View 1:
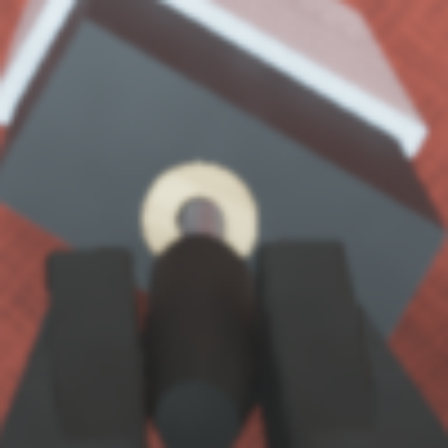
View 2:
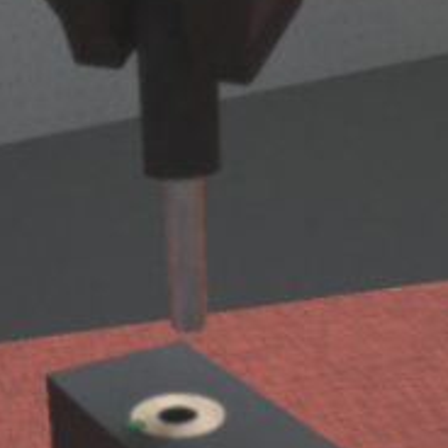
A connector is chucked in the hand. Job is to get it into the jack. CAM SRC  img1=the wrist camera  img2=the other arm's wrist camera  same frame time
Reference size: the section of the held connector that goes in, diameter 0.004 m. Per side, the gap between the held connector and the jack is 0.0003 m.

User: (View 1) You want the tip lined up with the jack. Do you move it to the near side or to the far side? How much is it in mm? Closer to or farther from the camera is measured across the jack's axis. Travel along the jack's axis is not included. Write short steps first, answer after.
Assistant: View 1: tip at [202, 220], jack at [199, 220]
View 2: tip at [189, 329], jack at [177, 415]
Let g be the gap along the axis, d the offset away from view 1's camera, and s the offset to the right in view 1
s ≈ 0.2 mm
In view 1 it looks 0.0 mm out along the axis: 0.3 g + 0.96 d = 0.0
In view 2 it looks 9.4 mm out along the axis: 0.89 g - 0.41 d - 0.21 s = 9.4
Solving: g = 9.3 mm, d = -2.9 mm
Final answer: far side, 2.9 mm
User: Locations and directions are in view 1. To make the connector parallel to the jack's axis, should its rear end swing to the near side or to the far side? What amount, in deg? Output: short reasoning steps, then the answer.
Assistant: Tip at [202, 220]
30 mm back along its center line: [199, 340]
If it were straight, that would be at [214, 352]
The difference has a component of 13.0 px to the near side
At about 14.43 px/mm, that's 13.0 / 14.43 = 0.9 mm
Its rear end leans asin(0.9 / 30) = 2° that way, so its tip points to the far side
Final answer: far side, 2°
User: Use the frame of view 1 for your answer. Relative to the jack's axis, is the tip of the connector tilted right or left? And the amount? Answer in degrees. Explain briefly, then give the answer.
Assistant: Tip at [202, 220]
30 mm back along its center line: [199, 340]
If it were straight, that would be at [214, 352]
The difference has a component of 13.7 px left
At about 14.24 px/mm, that's 13.7 / 14.24 = 1.0 mm
Its rear end leans asin(1.0 / 30) = 2° that way, so its tip points right
Final answer: right, 2°
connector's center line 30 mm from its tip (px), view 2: [177, 54]
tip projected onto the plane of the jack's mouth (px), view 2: [191, 405]
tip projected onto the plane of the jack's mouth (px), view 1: [199, 188]
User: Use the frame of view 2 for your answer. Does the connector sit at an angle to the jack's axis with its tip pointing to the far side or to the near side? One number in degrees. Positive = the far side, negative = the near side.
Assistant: -2
